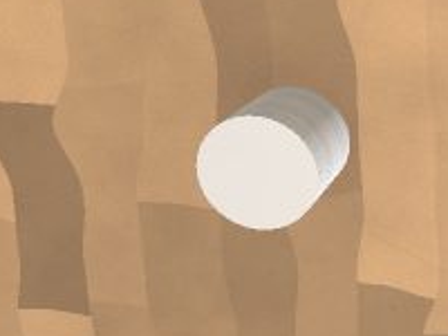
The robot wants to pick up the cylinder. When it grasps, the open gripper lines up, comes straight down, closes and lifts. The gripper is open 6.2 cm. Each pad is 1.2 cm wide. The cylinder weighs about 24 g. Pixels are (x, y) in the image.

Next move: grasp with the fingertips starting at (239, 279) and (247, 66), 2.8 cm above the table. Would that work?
Yes.
